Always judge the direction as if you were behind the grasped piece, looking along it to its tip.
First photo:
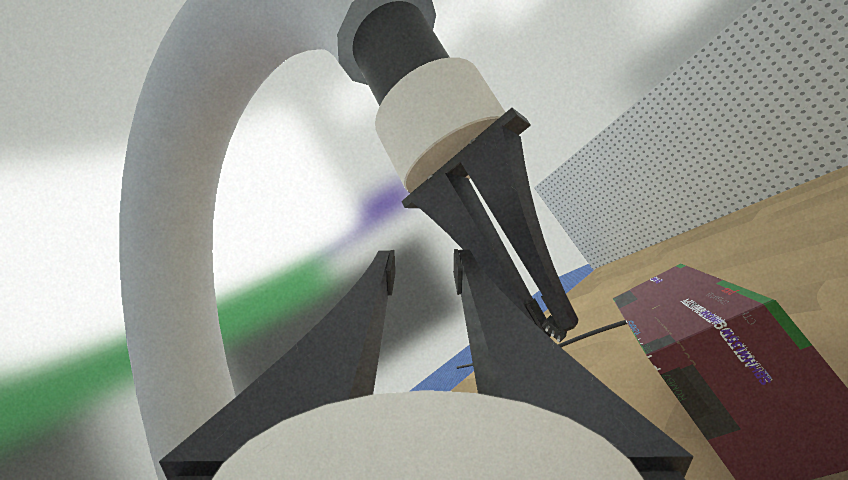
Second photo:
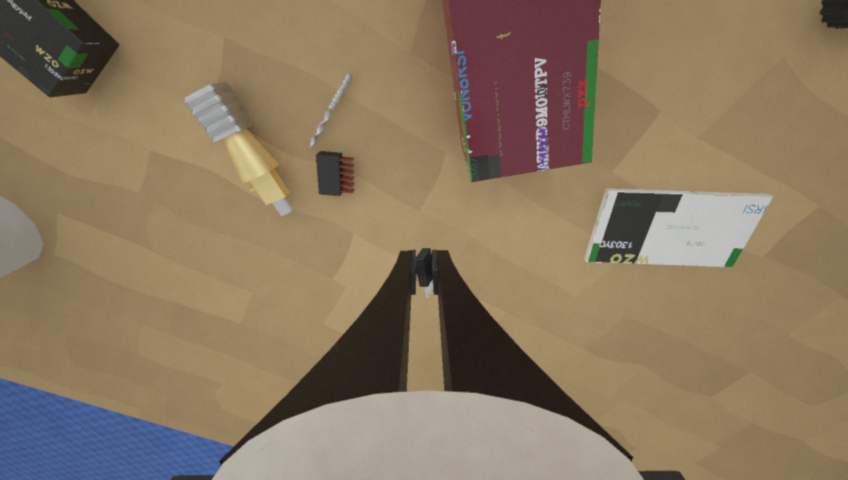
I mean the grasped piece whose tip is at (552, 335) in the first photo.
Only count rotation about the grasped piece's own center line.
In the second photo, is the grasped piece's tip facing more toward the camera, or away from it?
away
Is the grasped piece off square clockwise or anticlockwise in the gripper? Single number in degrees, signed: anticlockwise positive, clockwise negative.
-20
